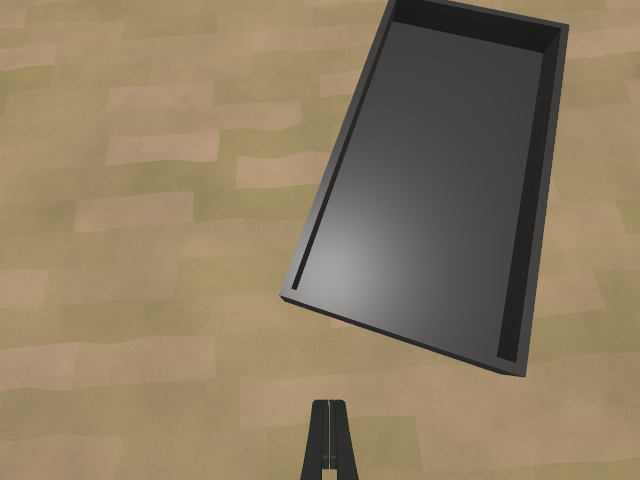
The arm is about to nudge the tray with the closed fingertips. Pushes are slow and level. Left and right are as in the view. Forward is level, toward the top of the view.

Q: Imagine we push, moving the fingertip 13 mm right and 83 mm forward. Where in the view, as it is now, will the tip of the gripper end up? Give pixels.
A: (354, 205)

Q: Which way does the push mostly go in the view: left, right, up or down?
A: up

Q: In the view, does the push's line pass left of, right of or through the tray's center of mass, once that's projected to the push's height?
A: Left of it

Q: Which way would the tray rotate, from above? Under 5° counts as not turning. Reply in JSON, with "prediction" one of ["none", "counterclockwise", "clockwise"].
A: {"prediction": "clockwise"}
